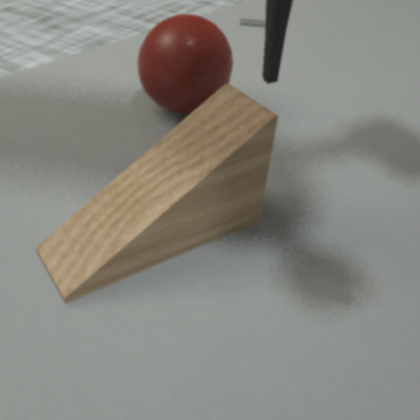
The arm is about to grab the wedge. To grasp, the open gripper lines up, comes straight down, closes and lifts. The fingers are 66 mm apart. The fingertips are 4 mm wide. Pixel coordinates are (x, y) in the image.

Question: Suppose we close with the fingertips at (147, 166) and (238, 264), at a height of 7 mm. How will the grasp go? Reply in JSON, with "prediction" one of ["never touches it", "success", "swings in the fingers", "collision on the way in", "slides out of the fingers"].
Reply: {"prediction": "success"}
